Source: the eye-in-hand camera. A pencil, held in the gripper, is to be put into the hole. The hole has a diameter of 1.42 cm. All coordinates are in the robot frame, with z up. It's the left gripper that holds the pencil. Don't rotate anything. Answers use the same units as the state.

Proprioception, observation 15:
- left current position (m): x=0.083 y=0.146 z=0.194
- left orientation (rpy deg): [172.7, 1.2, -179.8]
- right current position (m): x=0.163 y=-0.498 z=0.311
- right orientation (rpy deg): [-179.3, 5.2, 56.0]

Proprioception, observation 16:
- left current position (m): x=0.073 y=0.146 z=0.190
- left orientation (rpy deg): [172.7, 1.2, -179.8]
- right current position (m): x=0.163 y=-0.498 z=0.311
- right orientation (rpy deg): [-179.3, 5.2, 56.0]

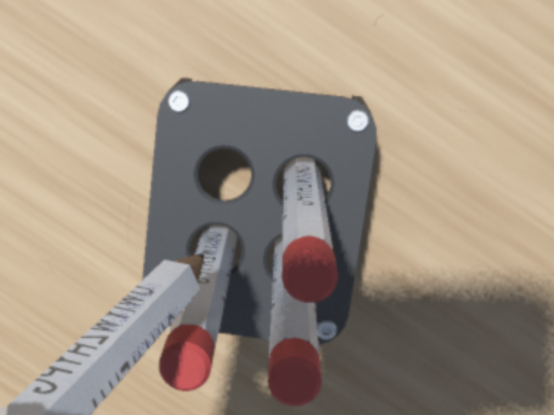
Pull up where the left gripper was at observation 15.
x=0.083 y=0.146 z=0.194
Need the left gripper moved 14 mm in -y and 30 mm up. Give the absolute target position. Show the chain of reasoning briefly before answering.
Now at x=0.073 y=0.146 z=0.190
Move by x=0.000 y=-0.014 z=0.030
x: 0.073 + 0.000 = 0.073
y: 0.146 - 0.014 = 0.132
z: 0.190 + 0.030 = 0.220
Final answer: x=0.073 y=0.132 z=0.220
